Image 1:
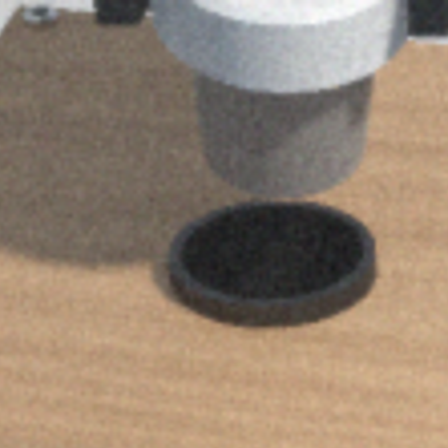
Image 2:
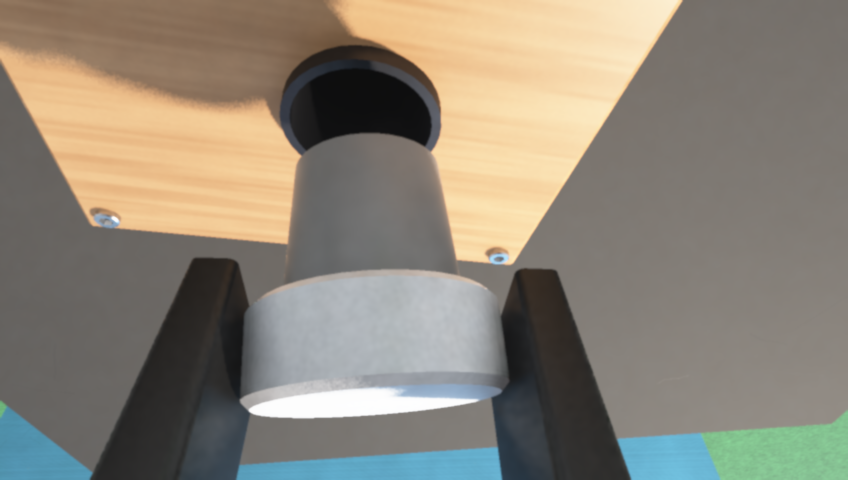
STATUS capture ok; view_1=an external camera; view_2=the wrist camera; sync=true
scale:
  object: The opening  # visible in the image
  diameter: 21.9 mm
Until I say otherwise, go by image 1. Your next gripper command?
Tilt the grasped stopper's rear end 3° left and 12° away from the camera, pivoting on its leading end. Move the grasped stopper 2 mm left and 3 mm towards the camera. Then slide it straight in.
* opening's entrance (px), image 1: (272, 251)
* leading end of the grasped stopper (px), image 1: (283, 142)
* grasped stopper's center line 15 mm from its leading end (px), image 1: (283, 40)
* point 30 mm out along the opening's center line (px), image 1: (257, 19)
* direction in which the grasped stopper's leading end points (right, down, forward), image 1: [-0.05, 0.60, 0.80]
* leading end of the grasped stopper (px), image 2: (367, 173)
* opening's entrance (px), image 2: (361, 126)
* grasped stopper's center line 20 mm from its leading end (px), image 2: (374, 316)
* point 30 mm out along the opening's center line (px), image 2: (349, 298)
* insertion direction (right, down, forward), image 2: [-0.01, -0.83, 0.56]
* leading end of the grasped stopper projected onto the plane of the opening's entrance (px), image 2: (371, 110)
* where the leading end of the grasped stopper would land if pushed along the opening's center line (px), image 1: (289, 237)
